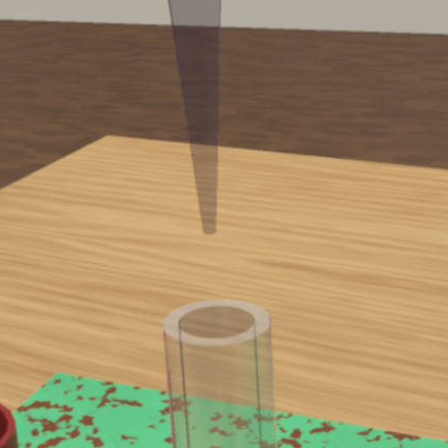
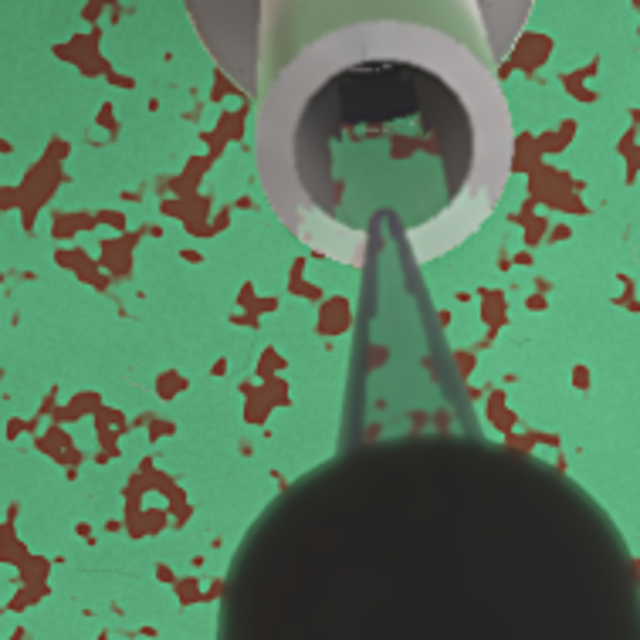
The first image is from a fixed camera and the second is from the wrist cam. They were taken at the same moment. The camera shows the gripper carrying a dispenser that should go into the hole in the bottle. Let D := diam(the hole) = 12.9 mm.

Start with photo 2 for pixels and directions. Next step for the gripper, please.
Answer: It's lined up and straight, so guide it straight in.
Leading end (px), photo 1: [209, 232]
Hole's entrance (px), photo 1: [216, 321]
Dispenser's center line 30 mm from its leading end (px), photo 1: [198, 54]
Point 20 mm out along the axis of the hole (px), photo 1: [208, 211]
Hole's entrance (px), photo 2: [383, 147]
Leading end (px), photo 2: [384, 222]
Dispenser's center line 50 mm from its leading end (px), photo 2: [425, 583]
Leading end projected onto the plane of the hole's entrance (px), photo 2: [376, 147]
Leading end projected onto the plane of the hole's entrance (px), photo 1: [215, 323]
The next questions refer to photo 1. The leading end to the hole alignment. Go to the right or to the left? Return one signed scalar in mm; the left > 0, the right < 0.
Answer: -0.1
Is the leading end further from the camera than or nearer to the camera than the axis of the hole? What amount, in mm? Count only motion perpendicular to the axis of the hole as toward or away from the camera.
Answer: Nearer, 0.5 mm
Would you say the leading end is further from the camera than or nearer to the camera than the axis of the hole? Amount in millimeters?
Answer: Nearer, 0.5 mm
